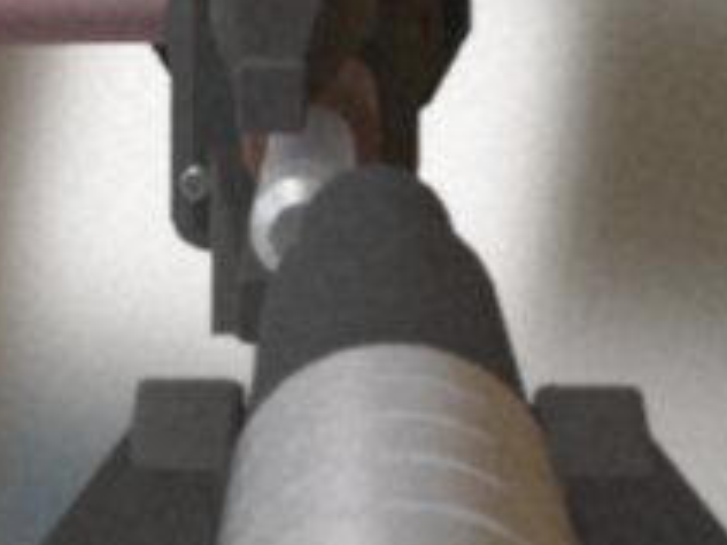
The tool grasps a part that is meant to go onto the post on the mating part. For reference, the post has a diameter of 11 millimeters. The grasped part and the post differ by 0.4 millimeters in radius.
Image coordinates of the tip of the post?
(302, 234)
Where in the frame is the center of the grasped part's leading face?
(377, 241)
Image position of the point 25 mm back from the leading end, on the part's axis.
(382, 326)
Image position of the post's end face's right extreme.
(336, 235)
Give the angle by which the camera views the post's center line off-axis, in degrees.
17
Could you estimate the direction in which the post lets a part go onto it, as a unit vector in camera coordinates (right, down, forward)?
[0.02, -0.11, 0.99]
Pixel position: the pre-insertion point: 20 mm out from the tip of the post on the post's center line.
(296, 297)
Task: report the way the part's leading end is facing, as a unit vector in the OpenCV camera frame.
[0.02, -0.11, 0.99]
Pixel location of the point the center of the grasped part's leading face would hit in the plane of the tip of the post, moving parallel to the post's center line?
(376, 231)
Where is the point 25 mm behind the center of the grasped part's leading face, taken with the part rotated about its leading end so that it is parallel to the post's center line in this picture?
(382, 326)
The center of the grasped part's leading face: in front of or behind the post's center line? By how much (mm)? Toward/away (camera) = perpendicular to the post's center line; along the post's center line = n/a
0.5 mm in front
